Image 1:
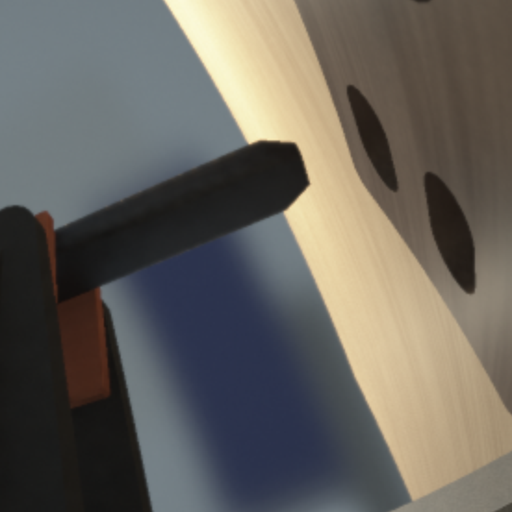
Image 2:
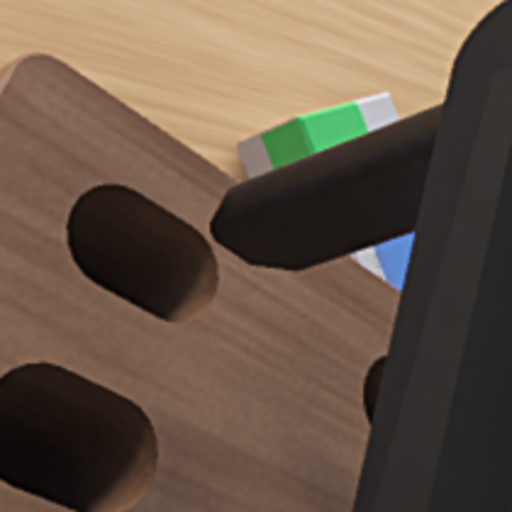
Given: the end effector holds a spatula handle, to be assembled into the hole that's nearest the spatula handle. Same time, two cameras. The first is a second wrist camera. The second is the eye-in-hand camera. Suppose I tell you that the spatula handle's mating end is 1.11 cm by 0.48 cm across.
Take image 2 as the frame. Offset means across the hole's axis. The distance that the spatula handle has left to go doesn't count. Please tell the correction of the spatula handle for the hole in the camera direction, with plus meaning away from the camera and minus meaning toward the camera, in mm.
-1.4 mm

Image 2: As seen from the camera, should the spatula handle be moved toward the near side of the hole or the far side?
near

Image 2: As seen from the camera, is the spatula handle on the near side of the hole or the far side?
far

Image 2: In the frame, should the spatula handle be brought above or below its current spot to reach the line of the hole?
Above

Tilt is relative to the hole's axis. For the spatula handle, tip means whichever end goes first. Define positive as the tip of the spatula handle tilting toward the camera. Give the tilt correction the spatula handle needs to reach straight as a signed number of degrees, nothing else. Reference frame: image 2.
-5

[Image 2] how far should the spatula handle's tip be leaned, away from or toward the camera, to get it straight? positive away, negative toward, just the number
+5°
